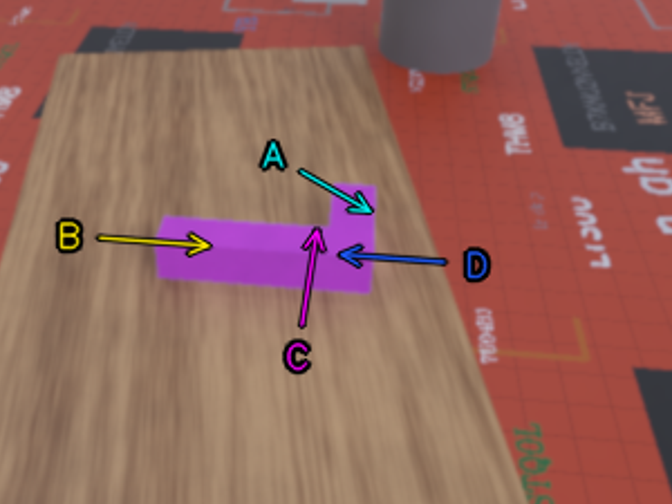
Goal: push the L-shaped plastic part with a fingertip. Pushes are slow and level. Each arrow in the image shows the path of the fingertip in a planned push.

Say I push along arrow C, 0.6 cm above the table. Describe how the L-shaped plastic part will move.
It slides, and turns counterclockwise by about 40° (seen from above).
